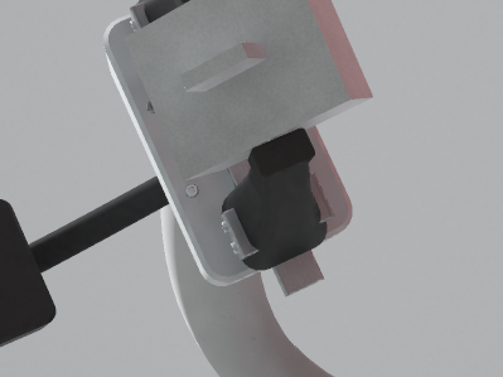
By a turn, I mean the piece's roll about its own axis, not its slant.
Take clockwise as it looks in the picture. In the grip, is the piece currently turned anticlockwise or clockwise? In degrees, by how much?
2 degrees clockwise

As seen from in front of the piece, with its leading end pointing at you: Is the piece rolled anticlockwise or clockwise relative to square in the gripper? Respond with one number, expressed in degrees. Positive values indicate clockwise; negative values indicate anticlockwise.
2

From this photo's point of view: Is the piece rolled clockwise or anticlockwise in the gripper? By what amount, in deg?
2 degrees clockwise
